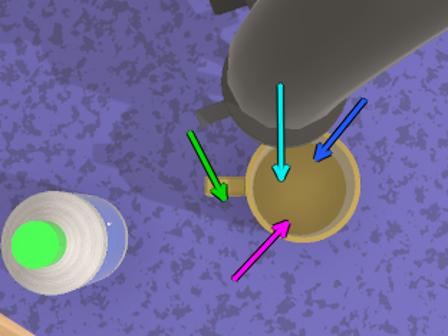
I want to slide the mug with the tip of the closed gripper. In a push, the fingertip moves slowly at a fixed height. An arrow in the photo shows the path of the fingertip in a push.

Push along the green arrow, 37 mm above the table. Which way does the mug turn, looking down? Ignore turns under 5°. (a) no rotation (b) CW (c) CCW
c
